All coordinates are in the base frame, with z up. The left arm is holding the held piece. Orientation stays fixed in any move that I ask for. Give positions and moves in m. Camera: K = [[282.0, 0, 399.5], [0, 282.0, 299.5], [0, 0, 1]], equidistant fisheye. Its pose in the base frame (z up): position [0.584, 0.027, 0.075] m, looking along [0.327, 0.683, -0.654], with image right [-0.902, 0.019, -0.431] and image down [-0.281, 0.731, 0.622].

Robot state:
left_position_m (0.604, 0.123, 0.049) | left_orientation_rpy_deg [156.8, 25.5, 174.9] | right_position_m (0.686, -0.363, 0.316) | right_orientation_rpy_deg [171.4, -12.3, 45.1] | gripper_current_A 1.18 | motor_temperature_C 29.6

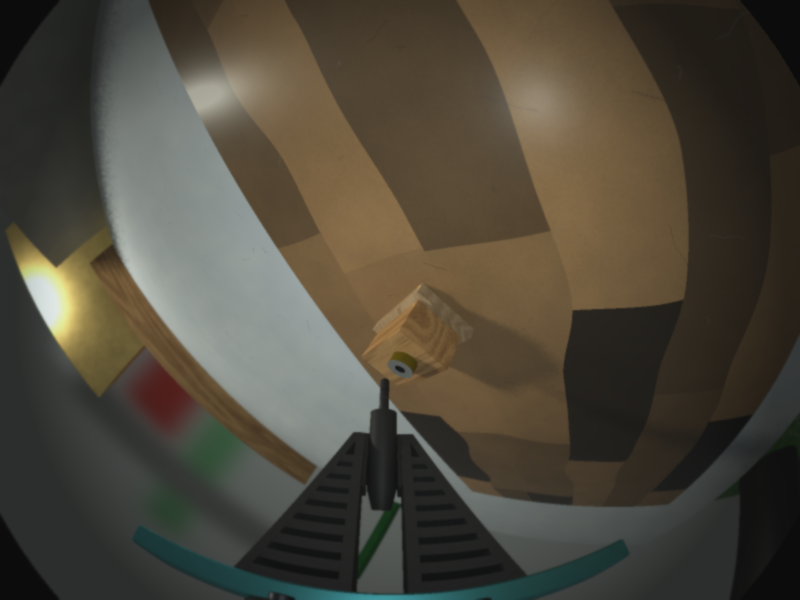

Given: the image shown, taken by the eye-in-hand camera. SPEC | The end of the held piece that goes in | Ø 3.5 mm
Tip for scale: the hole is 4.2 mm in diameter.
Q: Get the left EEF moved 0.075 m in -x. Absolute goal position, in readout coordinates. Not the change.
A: (0.529, 0.123, 0.049)

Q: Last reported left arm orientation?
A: [156.8, 25.5, 174.9]

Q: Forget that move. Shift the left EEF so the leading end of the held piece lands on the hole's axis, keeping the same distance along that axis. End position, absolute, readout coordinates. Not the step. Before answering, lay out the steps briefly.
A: Now at (0.604, 0.123, 0.049)
Move by (-0.005, -0.007, 0.000)
x: 0.604 - 0.005 = 0.599
y: 0.123 - 0.007 = 0.116
z: 0.049 + 0.000 = 0.049
So: (0.599, 0.116, 0.049)
